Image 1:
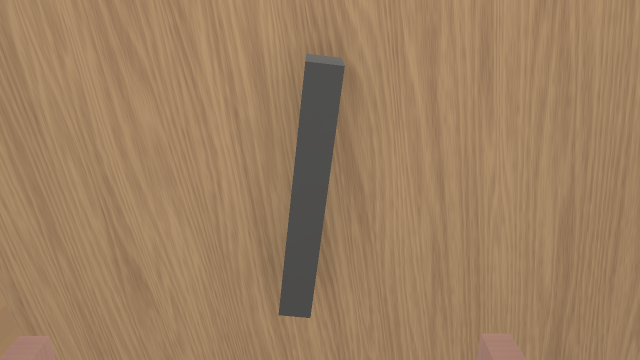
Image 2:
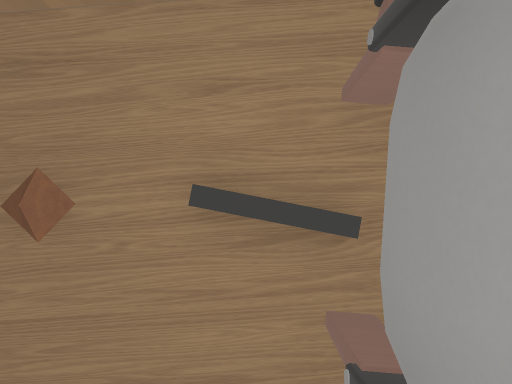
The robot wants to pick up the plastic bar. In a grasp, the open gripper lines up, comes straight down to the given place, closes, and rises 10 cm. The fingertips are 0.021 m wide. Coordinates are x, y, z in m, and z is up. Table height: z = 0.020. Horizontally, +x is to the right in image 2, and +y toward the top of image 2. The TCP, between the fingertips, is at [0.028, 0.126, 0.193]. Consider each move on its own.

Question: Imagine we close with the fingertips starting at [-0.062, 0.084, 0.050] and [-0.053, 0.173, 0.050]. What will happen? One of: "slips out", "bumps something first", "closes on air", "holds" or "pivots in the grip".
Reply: closes on air

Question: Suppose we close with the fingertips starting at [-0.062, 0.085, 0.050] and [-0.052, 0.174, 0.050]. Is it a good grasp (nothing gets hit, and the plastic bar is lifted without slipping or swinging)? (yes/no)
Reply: no

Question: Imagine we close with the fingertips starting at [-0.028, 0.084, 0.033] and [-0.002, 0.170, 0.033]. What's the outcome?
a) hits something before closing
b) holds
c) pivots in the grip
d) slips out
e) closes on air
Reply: b

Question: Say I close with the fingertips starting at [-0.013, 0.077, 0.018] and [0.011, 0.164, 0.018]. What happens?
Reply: A finger hits the table on the way in.
